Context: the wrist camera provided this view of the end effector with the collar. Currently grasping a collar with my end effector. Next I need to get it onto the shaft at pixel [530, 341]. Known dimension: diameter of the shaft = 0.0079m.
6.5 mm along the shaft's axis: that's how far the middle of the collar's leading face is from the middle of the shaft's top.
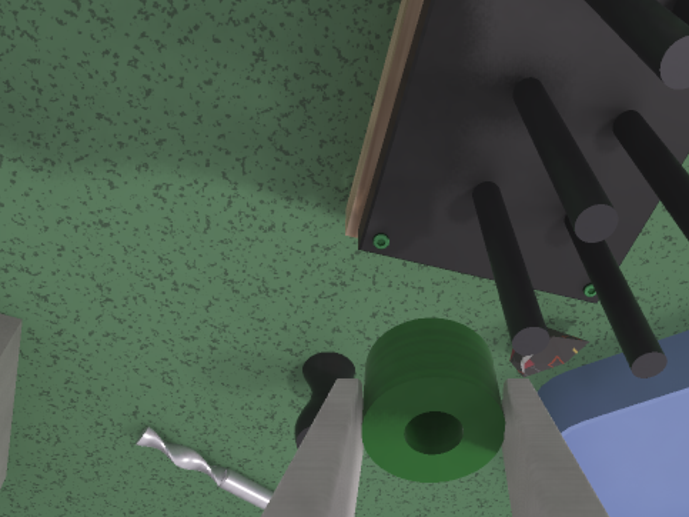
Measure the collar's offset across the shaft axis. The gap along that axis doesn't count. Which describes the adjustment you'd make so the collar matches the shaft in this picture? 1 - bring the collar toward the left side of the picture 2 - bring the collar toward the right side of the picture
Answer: 2

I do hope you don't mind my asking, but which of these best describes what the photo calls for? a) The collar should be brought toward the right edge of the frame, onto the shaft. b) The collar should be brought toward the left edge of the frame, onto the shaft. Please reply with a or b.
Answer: a

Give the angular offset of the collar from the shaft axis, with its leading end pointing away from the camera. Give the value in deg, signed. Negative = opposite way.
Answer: 5.8

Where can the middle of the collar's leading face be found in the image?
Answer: (429, 370)

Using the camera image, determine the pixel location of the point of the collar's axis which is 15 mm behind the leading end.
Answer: (433, 421)

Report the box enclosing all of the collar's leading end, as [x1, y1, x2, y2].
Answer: [365, 316, 493, 418]

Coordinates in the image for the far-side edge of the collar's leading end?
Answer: (442, 416)

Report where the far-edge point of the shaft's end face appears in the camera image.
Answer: (532, 355)

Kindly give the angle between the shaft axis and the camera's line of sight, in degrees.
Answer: 43.2°

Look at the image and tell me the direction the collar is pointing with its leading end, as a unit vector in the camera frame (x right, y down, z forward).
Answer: [-0.04, -0.61, 0.79]

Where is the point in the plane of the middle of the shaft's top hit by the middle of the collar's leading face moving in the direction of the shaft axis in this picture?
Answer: (426, 349)
